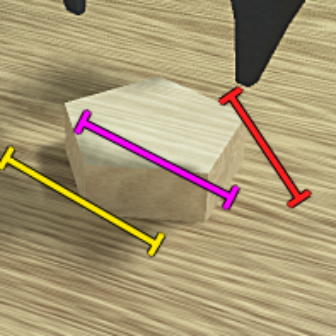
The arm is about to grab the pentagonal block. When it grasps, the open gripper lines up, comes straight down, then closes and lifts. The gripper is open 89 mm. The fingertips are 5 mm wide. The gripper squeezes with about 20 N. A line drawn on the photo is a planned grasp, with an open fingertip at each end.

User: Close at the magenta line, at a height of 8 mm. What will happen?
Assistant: It's held firmly, and lifts cleanly.
